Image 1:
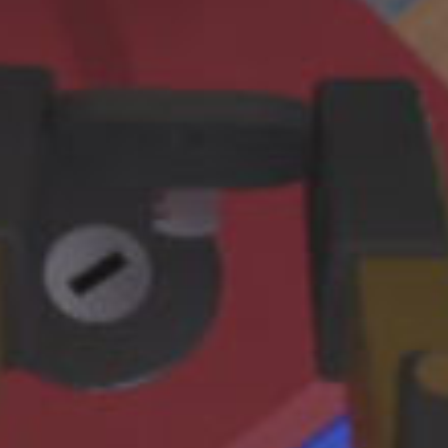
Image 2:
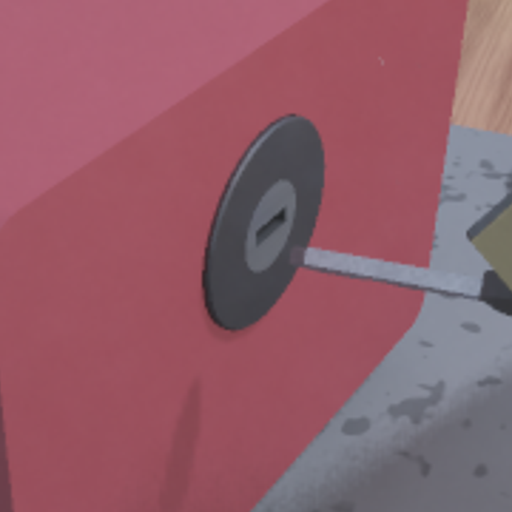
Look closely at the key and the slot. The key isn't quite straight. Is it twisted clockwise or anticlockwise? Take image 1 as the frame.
clockwise

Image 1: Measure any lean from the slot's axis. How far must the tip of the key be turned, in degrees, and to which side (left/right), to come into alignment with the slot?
2 degrees, left

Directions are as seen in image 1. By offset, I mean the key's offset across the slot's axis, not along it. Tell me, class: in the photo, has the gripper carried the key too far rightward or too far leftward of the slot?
It has carried it too far rightward.

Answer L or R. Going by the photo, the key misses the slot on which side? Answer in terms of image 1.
R

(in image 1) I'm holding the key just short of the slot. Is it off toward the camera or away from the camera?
It's off away from the camera.

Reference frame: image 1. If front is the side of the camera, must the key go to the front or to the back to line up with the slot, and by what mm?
To the front, 2.5 mm.

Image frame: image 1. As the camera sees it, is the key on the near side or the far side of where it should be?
the far side

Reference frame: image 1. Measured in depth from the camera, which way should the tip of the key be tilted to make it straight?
Toward the camera

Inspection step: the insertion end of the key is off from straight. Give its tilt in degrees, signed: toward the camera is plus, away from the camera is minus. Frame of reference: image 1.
-9°
